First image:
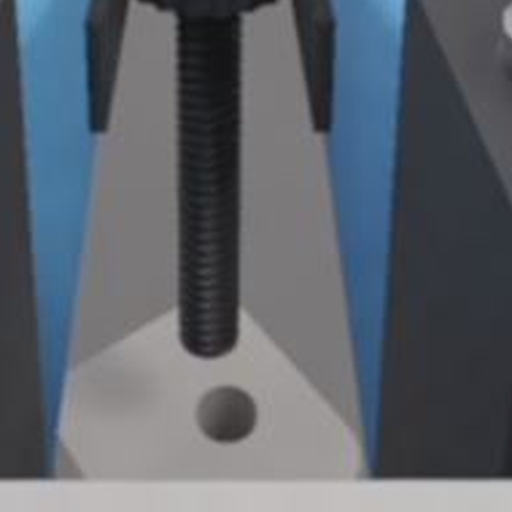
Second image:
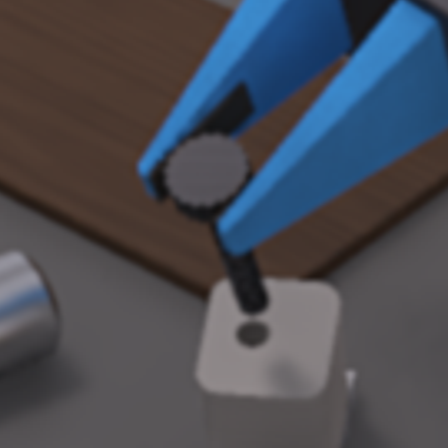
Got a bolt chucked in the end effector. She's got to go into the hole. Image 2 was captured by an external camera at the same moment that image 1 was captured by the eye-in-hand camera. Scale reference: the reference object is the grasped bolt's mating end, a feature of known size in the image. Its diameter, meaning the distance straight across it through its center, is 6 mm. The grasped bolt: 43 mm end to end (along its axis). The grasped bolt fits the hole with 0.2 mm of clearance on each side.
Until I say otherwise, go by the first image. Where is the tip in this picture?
[209, 337]

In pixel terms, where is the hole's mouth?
[226, 413]

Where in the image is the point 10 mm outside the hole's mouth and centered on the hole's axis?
[227, 344]

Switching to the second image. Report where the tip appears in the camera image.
[254, 303]

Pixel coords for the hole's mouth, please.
[252, 333]

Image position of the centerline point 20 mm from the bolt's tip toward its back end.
[232, 243]

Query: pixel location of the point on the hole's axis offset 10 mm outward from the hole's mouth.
[248, 300]

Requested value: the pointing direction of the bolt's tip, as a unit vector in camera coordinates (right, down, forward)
[0.22, 0.59, 0.78]

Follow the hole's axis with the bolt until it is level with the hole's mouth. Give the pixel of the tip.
[259, 339]

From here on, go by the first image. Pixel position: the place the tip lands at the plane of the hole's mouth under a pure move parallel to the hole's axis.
[209, 412]

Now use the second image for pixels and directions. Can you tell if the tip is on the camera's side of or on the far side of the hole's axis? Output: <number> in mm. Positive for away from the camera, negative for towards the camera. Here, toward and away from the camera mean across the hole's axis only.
-1

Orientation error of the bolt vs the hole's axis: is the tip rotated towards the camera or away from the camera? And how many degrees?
5° away
